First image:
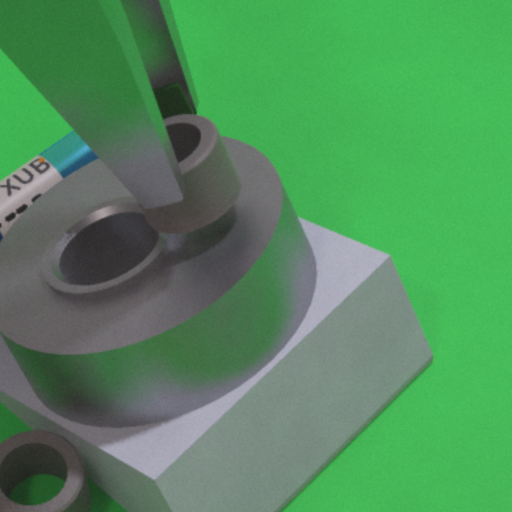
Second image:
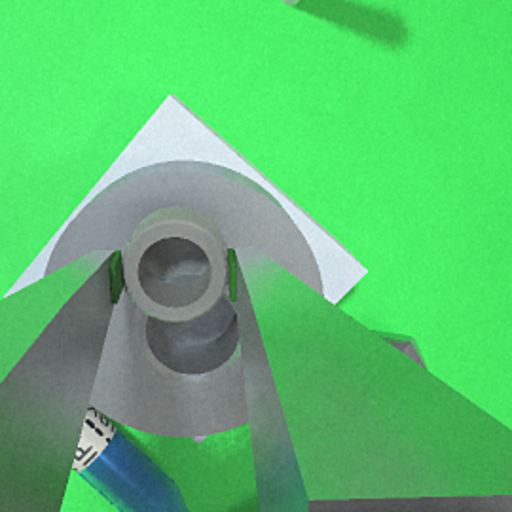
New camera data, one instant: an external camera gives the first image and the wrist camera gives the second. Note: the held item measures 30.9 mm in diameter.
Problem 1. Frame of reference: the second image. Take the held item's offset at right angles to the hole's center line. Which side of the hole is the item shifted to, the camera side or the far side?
The camera side, 30.0 mm.

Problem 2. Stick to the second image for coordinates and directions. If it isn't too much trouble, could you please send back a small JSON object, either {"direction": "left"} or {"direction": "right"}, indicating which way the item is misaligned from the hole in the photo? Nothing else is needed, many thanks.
{"direction": "left"}

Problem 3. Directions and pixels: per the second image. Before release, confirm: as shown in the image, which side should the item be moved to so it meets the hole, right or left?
Right

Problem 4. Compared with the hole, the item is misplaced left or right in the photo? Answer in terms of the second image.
Left
